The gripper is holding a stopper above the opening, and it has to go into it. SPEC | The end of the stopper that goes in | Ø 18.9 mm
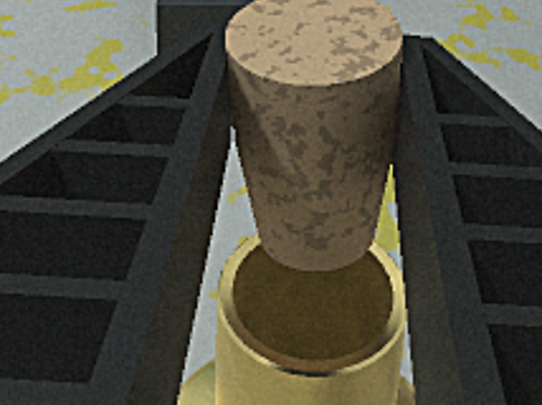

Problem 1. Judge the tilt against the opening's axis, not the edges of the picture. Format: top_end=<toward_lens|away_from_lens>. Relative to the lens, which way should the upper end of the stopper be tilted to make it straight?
top_end=toward_lens
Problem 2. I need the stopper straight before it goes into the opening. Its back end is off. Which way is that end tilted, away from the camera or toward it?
Away from the camera.
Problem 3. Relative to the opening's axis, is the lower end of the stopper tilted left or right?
Right
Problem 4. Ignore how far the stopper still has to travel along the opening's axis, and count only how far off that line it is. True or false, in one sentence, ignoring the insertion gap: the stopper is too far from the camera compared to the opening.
True, it is too far from the camera.
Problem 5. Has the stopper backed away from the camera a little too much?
Yes
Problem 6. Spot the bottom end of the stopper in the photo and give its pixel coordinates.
(316, 228)
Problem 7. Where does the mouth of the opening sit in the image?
(312, 290)
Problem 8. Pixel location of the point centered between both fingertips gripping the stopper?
(314, 87)
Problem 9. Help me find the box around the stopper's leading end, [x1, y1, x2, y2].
[258, 190, 375, 271]
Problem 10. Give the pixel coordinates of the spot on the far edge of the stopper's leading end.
(319, 190)
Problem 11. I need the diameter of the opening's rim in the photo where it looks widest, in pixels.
161
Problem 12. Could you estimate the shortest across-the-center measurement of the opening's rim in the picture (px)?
130
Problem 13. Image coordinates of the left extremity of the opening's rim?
(232, 284)
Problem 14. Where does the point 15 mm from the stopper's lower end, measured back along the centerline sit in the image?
(315, 127)
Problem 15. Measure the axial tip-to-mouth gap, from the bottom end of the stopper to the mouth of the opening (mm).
4.5
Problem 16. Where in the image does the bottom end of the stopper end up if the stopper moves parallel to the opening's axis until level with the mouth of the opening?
(314, 255)
